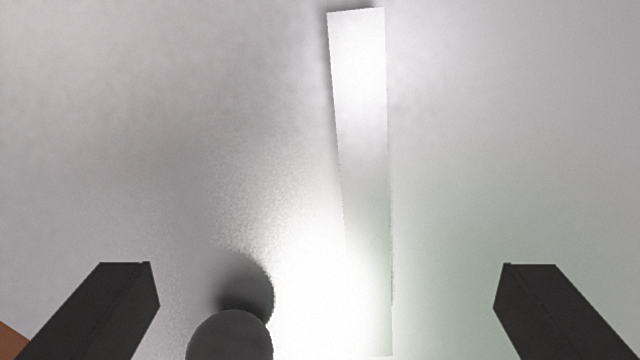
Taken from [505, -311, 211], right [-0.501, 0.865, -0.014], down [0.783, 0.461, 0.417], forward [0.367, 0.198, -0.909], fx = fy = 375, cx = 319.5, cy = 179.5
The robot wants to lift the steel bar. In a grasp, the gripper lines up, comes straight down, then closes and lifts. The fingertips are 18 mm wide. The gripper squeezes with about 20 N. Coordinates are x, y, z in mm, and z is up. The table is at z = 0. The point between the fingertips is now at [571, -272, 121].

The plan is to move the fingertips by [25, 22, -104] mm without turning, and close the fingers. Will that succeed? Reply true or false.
true
